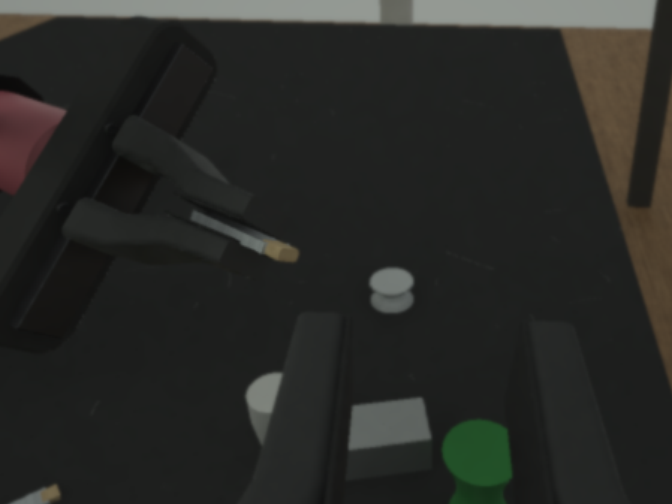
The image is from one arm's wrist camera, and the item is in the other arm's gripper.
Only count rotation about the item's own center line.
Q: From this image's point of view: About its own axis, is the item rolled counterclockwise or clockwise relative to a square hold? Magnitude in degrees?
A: 14° counterclockwise
